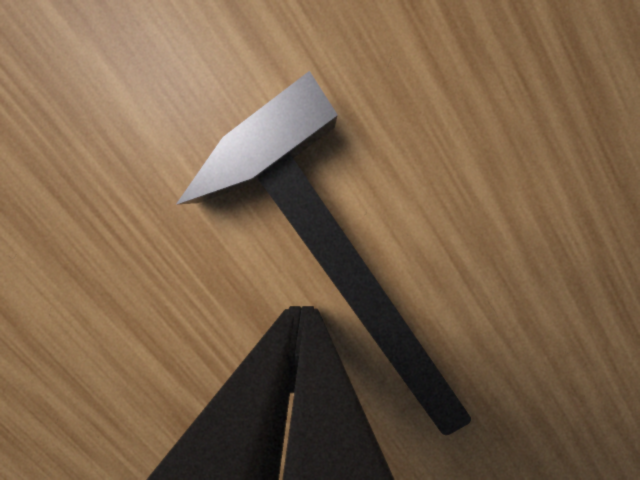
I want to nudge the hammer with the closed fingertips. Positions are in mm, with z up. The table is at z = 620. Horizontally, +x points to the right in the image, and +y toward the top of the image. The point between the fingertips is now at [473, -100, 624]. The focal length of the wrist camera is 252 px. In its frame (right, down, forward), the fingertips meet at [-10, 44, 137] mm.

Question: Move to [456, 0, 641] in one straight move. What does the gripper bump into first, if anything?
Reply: The hammer

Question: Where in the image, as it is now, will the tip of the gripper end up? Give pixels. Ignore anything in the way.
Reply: [255, 111]

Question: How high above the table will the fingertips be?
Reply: 21 mm

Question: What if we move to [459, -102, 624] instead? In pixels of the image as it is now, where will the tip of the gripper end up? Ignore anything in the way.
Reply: [275, 323]

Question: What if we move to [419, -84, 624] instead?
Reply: [199, 291]
